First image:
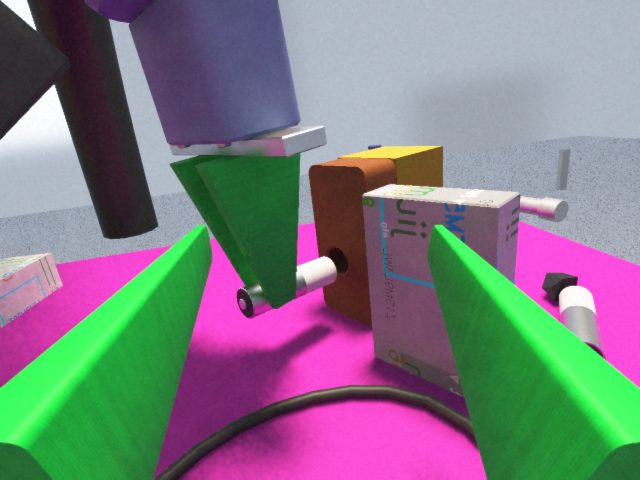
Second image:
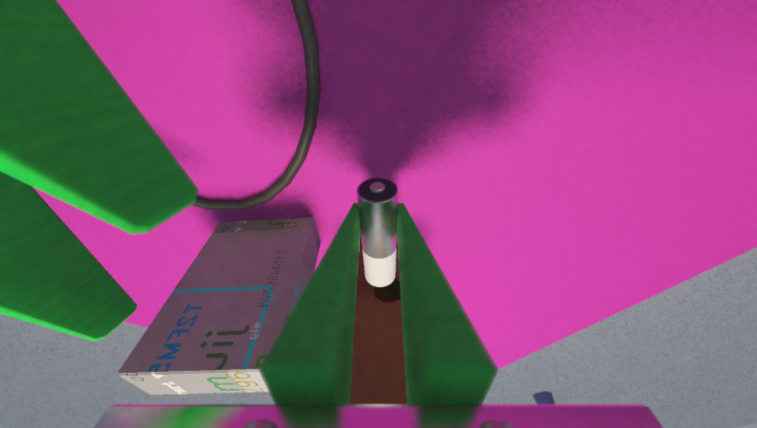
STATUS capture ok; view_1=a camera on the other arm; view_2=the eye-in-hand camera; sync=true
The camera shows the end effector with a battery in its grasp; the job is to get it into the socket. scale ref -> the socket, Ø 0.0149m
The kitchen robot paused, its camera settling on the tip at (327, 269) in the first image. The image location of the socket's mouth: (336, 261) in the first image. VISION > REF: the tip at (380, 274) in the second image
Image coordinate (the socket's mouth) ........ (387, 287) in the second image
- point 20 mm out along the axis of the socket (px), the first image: (308, 274)
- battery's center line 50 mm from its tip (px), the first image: (244, 303)
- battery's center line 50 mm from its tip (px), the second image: (377, 188)
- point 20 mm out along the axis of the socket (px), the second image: (388, 260)
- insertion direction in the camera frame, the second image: [0.00, 0.77, 0.63]
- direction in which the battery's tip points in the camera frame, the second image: [0.02, 0.73, 0.68]
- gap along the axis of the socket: 10.3 mm
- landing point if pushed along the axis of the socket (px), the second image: (380, 287)
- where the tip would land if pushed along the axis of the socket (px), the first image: (341, 263)

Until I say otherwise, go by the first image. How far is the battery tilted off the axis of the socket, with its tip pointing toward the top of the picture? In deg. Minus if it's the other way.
-2

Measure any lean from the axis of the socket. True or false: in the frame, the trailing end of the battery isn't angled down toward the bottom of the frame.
True

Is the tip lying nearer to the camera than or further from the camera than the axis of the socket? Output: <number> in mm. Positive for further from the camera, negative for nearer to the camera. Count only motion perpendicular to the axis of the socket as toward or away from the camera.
-3.2

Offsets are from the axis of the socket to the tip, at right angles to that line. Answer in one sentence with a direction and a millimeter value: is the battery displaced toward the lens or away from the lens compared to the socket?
It is displaced 3.2 mm toward the lens.

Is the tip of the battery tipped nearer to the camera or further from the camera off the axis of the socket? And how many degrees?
further, 3°
